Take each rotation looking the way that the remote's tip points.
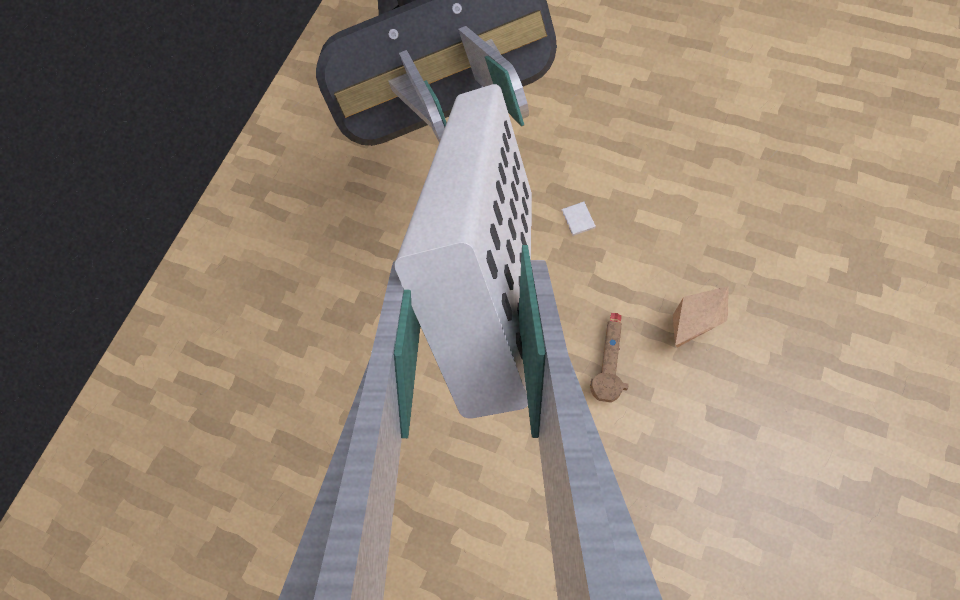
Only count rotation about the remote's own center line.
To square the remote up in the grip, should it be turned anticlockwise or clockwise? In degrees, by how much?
Clockwise, 18°
